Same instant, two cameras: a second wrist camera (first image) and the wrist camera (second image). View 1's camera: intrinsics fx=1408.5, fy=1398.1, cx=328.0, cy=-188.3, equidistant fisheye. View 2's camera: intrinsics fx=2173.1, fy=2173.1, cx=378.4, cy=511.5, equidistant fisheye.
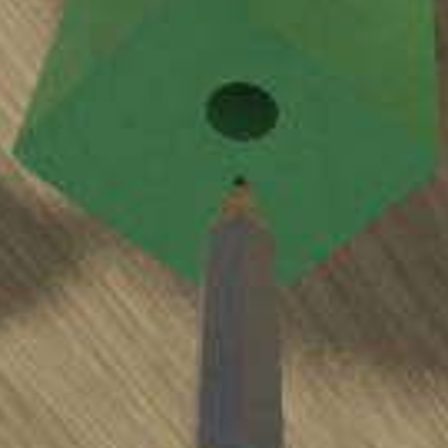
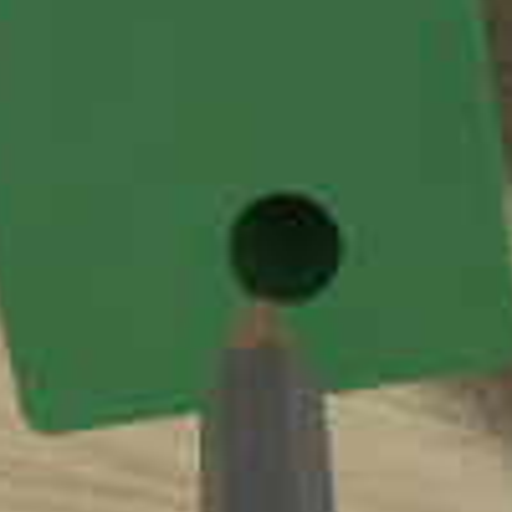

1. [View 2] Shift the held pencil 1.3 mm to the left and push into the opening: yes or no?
No. That move goes the wrong way. Tilt the held pencil's back end 6° to the left and 12° toward the top of the picture, pivoting on its leading end. Move the held pencil 1.3 mm to the right. Then guide it straight in.
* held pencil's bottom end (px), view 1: (239, 178)
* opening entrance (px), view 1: (241, 112)
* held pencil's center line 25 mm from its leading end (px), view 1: (238, 272)
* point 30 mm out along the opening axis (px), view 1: (220, 253)
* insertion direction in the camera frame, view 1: [0.04, -0.41, 0.91]
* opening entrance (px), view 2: (284, 249)
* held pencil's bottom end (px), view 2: (255, 287)
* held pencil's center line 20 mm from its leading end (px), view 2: (261, 399)
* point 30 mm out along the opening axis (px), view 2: (251, 334)
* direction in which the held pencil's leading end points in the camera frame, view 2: [-0.07, -0.51, 0.85]
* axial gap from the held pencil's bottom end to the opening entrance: 13.9 mm
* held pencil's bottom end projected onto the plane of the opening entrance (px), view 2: (270, 251)
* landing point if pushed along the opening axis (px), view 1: (248, 117)
